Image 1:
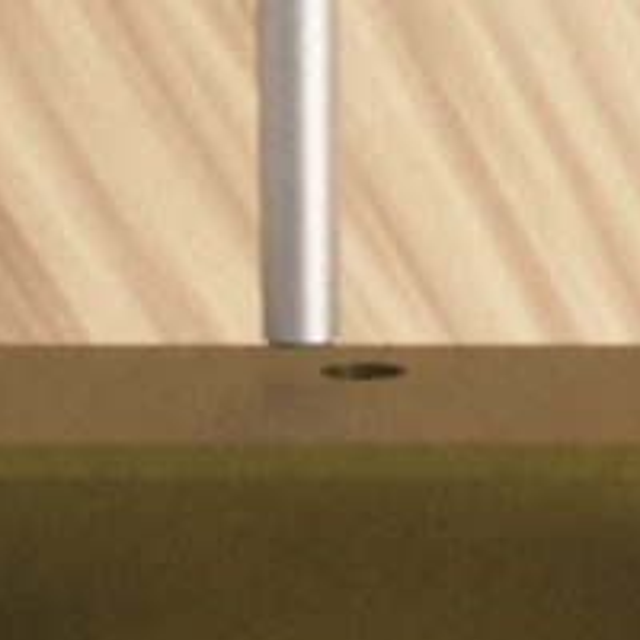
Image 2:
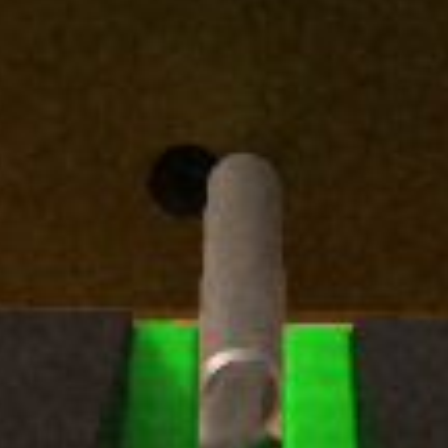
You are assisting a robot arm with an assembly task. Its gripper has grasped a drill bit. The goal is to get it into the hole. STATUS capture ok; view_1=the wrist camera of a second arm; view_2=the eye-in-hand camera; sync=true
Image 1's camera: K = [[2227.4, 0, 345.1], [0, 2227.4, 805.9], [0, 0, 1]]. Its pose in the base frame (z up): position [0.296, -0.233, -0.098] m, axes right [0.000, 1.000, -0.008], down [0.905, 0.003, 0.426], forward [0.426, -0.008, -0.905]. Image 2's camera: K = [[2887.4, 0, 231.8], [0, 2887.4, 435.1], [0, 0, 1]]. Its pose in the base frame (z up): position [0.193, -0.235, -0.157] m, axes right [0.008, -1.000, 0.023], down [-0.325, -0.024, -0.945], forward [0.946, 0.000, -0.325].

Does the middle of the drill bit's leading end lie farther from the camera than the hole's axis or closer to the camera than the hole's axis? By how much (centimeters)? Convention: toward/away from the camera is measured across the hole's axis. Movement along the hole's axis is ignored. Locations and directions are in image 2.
closer, 0.02 cm
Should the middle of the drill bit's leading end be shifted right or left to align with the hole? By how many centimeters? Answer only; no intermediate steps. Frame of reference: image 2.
left, 0.25 cm
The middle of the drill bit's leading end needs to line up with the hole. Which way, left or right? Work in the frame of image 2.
left
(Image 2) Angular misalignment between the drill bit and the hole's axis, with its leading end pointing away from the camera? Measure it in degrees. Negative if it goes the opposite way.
1
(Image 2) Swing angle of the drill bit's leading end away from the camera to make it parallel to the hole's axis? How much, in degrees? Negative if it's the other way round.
-1
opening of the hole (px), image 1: [363, 371]
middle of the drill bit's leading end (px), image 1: [300, 342]
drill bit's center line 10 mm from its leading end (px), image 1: [298, 85]
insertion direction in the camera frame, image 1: [0.00, 0.92, 0.38]
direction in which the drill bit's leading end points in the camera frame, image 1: [0.00, 0.92, 0.40]
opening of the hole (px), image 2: [187, 181]
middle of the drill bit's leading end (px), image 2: [244, 186]
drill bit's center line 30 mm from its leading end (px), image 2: [240, 423]
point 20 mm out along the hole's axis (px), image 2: [175, 331]
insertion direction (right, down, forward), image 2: [0.01, -0.37, 0.93]
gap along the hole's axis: 0.12 cm
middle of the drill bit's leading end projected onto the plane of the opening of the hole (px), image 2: [244, 179]
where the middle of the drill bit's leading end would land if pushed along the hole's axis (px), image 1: [300, 372]
